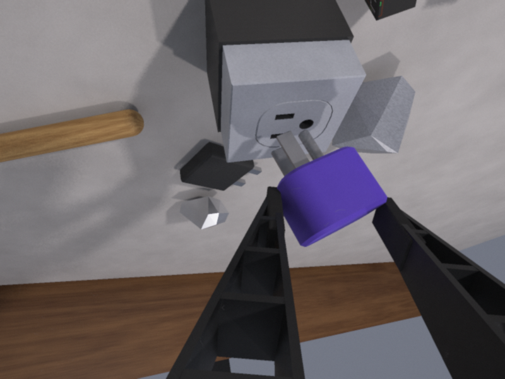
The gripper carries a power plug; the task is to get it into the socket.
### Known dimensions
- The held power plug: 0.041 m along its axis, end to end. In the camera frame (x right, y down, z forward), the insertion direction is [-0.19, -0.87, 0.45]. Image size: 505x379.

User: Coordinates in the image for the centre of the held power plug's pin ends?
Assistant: (290, 137)
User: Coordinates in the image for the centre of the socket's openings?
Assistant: (293, 125)
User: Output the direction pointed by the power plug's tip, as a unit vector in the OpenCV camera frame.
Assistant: [-0.46, -0.85, 0.28]
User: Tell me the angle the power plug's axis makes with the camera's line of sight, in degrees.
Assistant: 69.5°
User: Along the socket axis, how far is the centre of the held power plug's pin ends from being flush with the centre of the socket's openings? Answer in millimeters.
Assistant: 6.9 mm
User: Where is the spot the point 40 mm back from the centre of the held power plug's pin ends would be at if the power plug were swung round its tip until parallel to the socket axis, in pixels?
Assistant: (318, 227)
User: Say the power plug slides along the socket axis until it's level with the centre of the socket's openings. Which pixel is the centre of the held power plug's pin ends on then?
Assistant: (286, 124)
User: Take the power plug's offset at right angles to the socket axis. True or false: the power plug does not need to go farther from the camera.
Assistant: False
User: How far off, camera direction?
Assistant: 2.3 mm too close to the camera.
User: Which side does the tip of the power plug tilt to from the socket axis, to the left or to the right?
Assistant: left
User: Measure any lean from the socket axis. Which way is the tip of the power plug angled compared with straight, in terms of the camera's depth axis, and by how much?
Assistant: Toward the camera, 12.6°
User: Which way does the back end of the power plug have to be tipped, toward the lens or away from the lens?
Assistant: Toward the lens
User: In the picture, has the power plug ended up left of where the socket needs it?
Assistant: Yes
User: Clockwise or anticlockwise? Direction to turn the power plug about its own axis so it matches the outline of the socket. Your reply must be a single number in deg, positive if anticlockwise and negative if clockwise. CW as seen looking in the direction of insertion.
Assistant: -1.8
